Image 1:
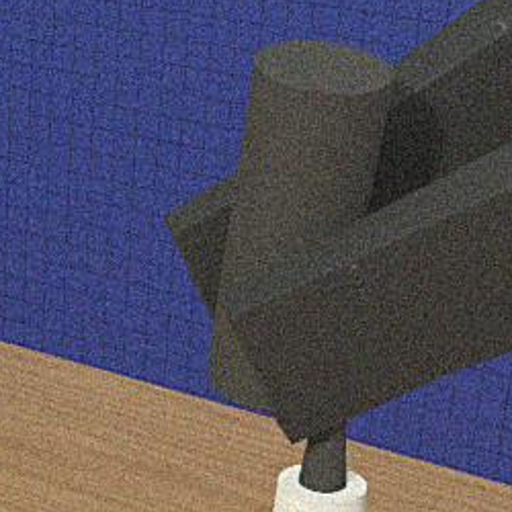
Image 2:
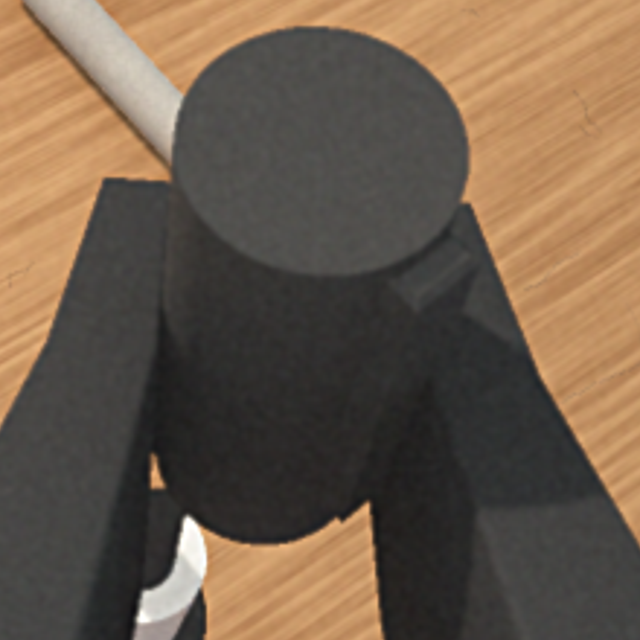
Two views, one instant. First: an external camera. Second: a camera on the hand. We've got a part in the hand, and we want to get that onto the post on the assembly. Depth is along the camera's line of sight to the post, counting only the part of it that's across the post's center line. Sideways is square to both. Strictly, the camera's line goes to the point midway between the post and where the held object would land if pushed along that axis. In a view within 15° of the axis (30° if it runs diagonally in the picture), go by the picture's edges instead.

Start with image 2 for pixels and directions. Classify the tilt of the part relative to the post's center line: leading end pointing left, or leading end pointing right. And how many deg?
right, 8 degrees

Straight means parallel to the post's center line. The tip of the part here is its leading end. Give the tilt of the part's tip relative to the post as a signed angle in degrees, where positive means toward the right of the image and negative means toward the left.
+8°

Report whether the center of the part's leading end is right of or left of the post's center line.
right

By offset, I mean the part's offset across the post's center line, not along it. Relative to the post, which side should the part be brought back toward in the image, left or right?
Left

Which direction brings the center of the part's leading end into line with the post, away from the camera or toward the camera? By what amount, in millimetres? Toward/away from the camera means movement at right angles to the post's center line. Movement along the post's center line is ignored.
toward, 8.3 mm

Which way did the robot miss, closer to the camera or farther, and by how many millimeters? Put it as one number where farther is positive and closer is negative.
+8.3 mm
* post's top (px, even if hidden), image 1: [330, 407]
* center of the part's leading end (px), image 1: [268, 380]
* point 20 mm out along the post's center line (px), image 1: [346, 261]
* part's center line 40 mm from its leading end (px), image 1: [318, 97]
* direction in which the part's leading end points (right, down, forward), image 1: [-0.06, 0.83, 0.56]
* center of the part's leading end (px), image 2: [258, 446]
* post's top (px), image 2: [162, 510]
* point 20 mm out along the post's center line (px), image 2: [217, 408]
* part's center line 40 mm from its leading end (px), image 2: [313, 181]
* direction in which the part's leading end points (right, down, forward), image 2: [0.02, 0.48, 0.88]
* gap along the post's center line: 1.4 mm
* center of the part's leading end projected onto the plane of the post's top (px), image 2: [254, 453]
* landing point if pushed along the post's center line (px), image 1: [267, 390]

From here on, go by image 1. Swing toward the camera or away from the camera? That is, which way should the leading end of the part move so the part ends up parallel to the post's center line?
toward
